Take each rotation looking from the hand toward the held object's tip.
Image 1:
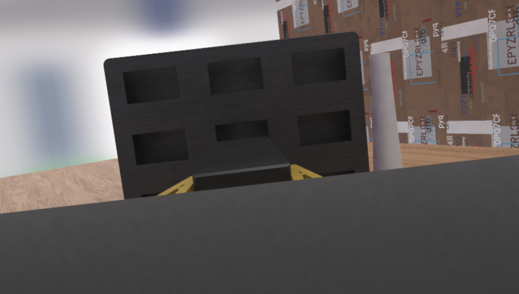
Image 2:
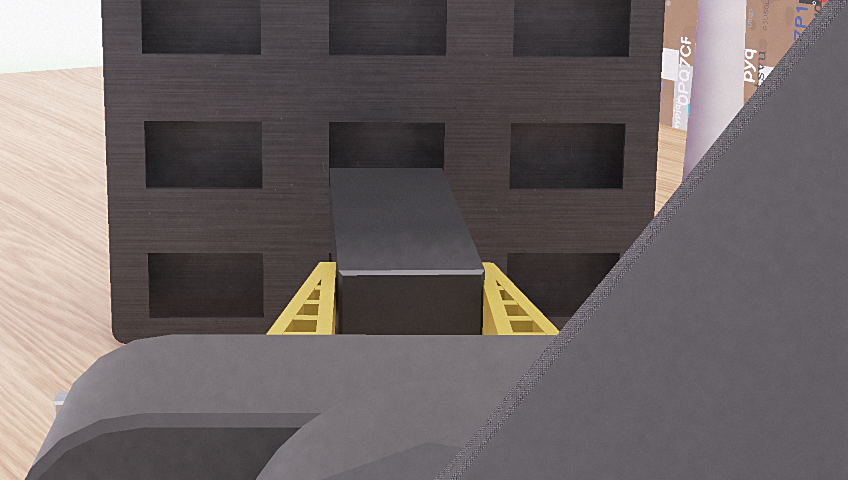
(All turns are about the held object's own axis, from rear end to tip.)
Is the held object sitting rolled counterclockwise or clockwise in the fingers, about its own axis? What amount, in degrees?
0°
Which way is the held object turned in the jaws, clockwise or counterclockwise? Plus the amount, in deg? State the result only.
0°
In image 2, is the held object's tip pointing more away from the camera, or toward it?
away
